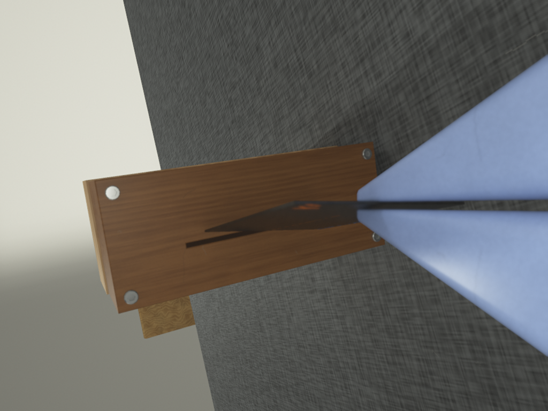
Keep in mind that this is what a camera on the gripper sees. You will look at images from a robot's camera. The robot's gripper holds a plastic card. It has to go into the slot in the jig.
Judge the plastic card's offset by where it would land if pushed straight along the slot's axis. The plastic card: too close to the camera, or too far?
Too far
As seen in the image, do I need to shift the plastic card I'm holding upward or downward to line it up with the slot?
downward
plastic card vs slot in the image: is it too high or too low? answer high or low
high
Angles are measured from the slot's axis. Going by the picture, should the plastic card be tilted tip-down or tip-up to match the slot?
tip-up
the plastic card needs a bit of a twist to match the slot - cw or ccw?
ccw
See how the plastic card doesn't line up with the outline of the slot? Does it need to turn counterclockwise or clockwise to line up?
counterclockwise
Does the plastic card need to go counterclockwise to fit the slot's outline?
Yes
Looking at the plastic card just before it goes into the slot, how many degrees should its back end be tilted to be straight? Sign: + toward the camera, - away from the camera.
-4.2°
